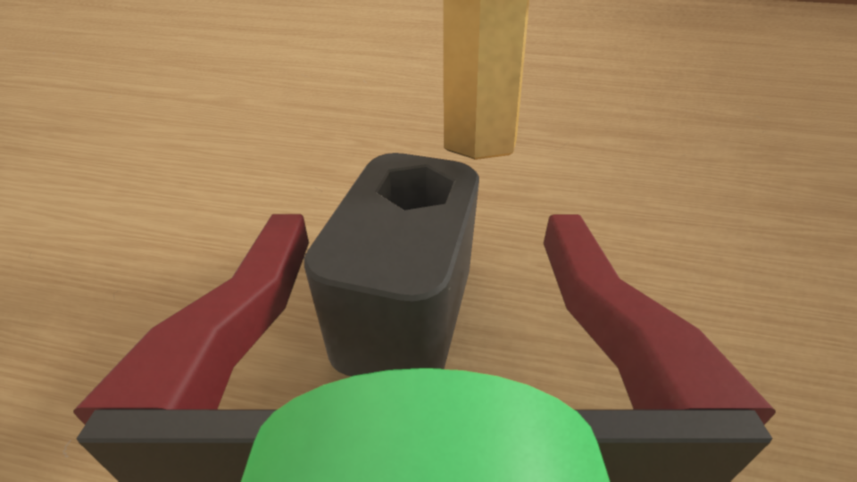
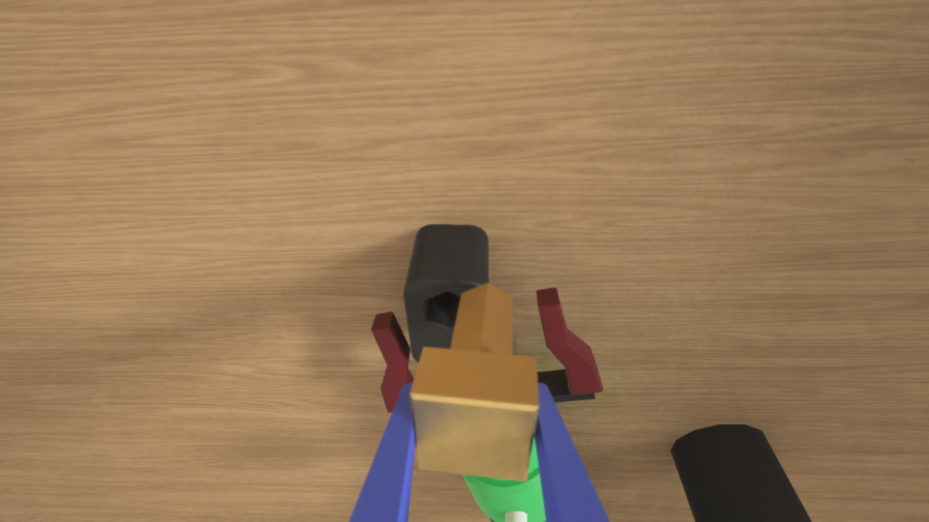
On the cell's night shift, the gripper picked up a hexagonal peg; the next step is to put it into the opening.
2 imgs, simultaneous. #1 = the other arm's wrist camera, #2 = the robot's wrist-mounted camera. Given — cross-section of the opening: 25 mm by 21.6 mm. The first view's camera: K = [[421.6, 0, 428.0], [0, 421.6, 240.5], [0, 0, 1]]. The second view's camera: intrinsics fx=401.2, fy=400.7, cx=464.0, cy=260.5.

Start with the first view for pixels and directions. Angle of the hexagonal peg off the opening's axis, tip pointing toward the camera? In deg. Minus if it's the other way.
9
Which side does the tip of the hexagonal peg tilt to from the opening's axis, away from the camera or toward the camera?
Toward
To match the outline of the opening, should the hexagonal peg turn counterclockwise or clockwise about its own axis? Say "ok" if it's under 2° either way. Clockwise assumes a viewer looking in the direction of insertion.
ok
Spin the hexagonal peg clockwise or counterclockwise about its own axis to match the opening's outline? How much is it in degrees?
0°
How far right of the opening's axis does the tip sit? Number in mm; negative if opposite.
20
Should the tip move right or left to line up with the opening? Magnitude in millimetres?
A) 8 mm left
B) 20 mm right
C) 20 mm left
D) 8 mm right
C
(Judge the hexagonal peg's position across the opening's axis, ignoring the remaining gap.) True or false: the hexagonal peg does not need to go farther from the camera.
True
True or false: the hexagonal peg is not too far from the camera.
False
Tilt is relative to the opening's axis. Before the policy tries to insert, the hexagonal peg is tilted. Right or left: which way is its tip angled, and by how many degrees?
Right, 3 degrees
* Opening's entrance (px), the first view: (416, 185)
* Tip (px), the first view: (480, 147)
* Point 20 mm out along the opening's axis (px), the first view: (415, 126)
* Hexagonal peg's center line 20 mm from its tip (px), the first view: (483, 81)
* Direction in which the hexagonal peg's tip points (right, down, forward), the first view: [0.02, 0.84, 0.54]
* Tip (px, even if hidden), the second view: (486, 305)
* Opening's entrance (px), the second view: (448, 311)
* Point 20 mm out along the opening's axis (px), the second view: (444, 346)
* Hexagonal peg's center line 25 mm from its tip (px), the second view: (482, 346)
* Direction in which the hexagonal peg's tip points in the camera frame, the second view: [0.11, -0.52, 0.85]
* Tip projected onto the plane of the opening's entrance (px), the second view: (486, 290)
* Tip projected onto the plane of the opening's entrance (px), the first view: (478, 170)
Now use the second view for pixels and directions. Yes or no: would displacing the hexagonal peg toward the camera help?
No
